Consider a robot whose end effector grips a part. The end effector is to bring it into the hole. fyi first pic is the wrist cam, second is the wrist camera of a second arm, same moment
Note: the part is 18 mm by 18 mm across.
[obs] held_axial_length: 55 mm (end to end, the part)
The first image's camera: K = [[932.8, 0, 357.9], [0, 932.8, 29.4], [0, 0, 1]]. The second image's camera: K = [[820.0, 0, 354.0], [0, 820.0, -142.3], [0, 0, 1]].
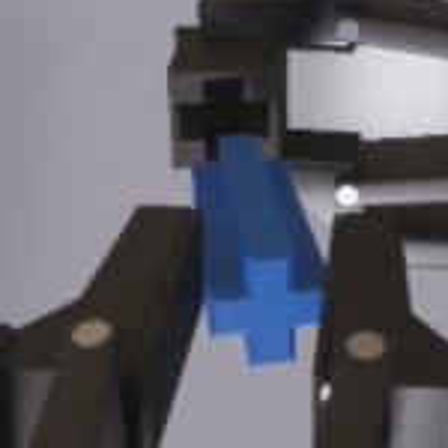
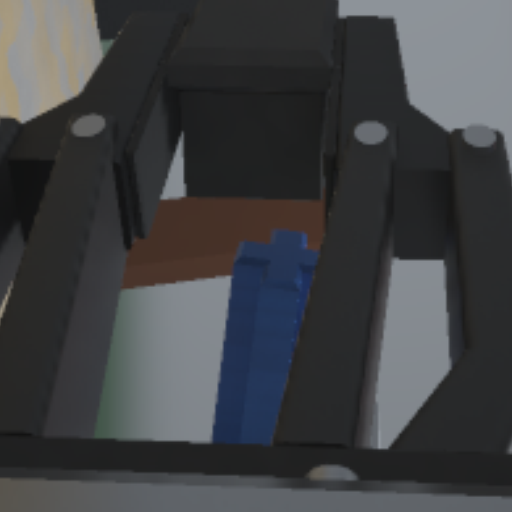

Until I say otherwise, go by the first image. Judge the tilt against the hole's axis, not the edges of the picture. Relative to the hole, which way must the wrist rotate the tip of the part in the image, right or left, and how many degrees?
Right, 8 degrees
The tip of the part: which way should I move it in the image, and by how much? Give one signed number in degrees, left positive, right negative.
-8°
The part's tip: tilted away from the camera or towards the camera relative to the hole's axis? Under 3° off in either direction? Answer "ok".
Away
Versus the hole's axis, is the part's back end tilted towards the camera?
Yes
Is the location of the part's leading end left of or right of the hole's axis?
Right
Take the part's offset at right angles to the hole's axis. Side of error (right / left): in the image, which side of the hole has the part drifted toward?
Right
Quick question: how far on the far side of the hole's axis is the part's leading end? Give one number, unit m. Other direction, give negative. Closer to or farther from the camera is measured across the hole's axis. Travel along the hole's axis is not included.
+0.0035
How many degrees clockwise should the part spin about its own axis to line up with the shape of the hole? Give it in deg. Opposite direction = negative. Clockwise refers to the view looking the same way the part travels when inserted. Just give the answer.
0
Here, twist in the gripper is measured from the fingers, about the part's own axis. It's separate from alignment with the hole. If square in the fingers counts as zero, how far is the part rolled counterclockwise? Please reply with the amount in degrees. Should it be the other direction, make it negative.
+1
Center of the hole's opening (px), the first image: (223, 121)
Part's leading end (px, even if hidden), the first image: (237, 176)
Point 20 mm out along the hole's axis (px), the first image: (214, 163)
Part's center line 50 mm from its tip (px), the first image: (268, 295)
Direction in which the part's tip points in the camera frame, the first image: [-0.22, -0.20, 0.96]
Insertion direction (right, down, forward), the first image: [-0.05, -0.32, 0.95]
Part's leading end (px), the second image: (285, 254)
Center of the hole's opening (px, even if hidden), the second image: (263, 159)
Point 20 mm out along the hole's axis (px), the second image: (265, 251)
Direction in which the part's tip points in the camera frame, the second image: [0.13, -0.99, -0.08]
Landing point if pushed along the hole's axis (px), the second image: (284, 173)
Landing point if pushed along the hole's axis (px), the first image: (243, 139)
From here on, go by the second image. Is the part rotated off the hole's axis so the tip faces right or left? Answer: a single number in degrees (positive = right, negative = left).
+8
